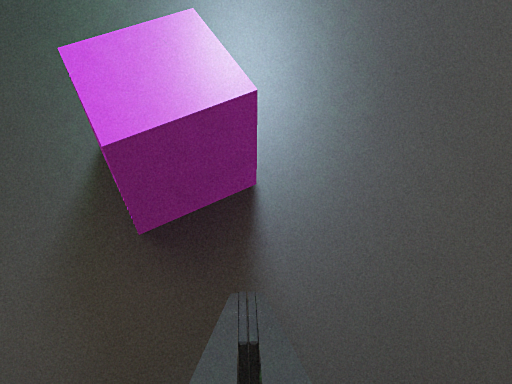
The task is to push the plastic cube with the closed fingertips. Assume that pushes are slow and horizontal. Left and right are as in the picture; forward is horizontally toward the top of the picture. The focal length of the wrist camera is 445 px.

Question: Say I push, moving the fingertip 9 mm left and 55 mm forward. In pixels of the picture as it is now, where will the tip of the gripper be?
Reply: (223, 162)

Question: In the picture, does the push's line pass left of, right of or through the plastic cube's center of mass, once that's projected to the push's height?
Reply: Right of it

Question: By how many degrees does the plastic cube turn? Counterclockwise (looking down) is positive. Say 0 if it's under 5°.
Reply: 16

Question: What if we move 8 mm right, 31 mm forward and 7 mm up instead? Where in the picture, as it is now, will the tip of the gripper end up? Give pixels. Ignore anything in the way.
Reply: (273, 206)

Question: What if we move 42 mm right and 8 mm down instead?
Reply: (386, 319)

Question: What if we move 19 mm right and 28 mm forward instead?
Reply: (307, 228)
